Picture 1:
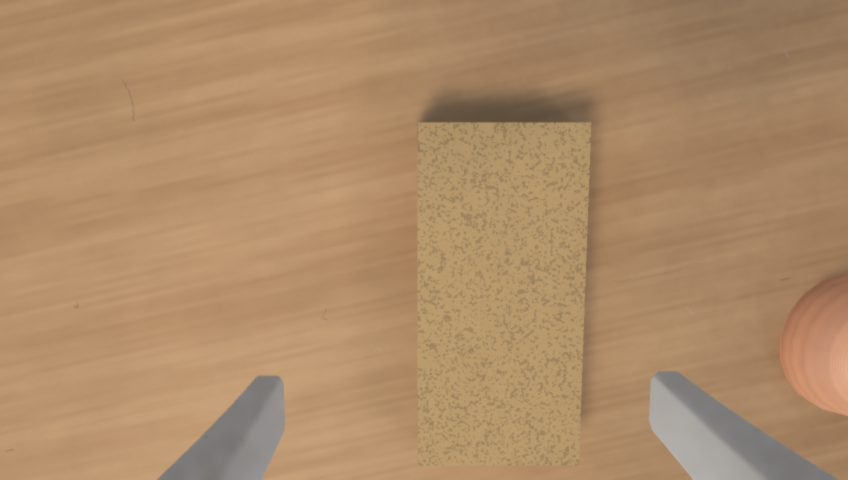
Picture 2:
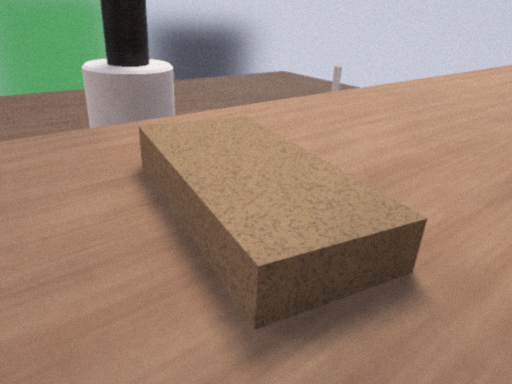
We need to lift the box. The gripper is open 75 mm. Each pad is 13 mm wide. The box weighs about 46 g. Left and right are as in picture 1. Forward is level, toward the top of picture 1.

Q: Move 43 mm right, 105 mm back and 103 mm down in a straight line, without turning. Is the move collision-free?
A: Yes.
